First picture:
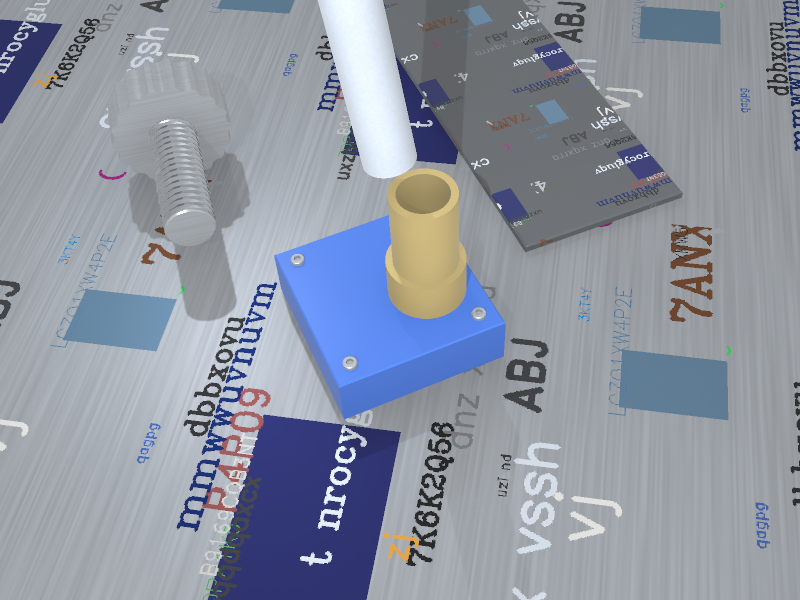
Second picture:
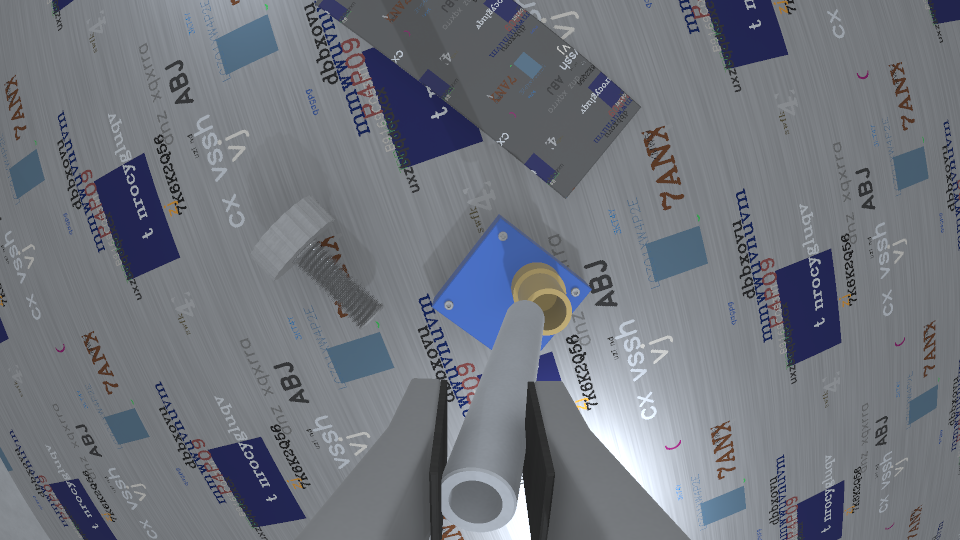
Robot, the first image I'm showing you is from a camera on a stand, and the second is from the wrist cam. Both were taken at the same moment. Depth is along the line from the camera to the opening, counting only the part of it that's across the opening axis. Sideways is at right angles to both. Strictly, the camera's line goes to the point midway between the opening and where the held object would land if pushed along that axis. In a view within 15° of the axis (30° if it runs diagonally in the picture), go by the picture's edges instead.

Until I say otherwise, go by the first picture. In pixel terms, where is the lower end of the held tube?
(389, 160)
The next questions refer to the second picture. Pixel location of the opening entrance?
(547, 312)
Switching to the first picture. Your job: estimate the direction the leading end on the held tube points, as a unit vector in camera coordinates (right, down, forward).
[0.18, 0.68, 0.71]
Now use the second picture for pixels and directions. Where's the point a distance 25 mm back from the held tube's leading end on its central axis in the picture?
(519, 342)
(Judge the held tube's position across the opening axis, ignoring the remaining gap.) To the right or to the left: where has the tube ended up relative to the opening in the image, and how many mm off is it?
To the left, 8.7 mm
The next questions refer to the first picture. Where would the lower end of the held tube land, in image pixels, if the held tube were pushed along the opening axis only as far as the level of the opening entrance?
(391, 182)
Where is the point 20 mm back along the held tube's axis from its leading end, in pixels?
(373, 95)
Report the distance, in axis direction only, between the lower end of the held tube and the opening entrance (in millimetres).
7.9
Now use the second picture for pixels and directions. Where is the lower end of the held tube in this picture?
(524, 319)
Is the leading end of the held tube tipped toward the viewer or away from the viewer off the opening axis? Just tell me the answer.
Away
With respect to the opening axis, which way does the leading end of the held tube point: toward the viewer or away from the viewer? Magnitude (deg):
4.1° away
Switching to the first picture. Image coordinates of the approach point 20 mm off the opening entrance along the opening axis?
(420, 135)
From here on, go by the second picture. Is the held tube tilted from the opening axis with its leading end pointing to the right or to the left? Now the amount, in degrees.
8.5° right
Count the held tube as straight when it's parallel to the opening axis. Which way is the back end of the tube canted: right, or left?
It's canted left.
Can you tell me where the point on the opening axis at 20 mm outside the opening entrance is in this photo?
(555, 329)
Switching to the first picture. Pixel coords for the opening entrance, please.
(423, 193)
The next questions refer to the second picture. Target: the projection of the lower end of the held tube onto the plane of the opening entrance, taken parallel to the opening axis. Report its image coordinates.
(523, 312)
